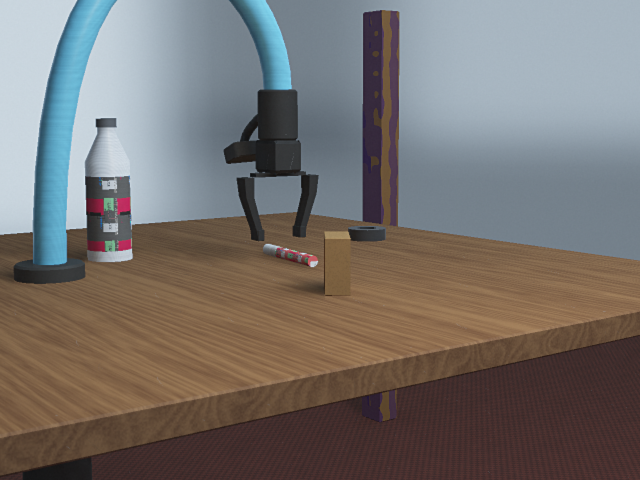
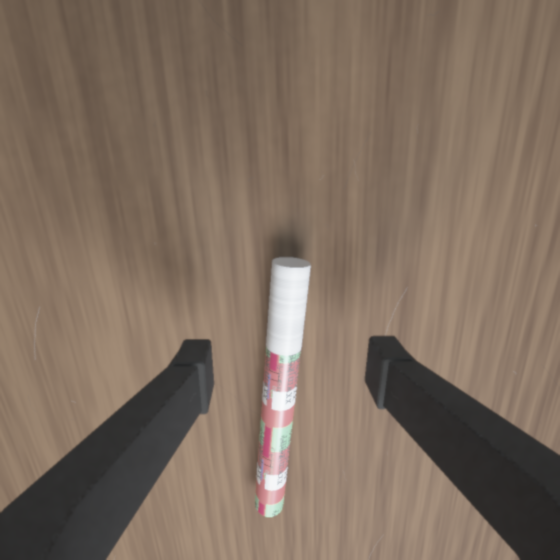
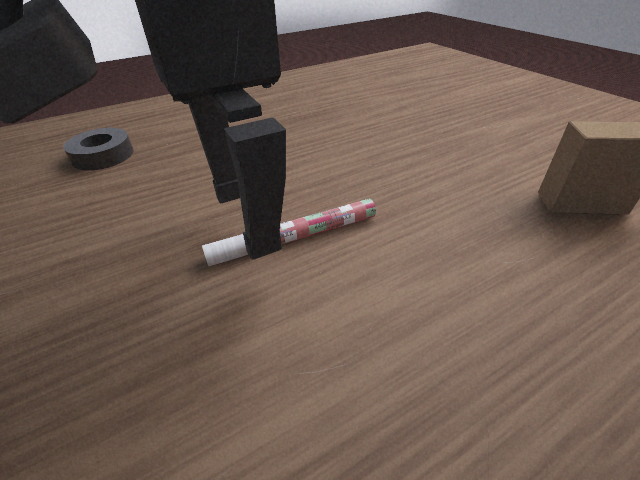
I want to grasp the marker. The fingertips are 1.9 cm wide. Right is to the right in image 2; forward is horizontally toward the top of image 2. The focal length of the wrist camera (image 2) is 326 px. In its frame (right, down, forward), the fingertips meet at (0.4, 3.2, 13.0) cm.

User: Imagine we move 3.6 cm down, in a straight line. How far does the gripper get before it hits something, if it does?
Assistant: About 2.9 cm

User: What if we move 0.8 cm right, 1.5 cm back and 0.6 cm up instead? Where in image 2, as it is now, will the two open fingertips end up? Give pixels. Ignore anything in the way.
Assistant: (233, 404) and (386, 399)

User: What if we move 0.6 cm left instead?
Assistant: (197, 363) and (350, 360)

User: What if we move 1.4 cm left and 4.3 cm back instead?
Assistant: (186, 449) and (325, 444)
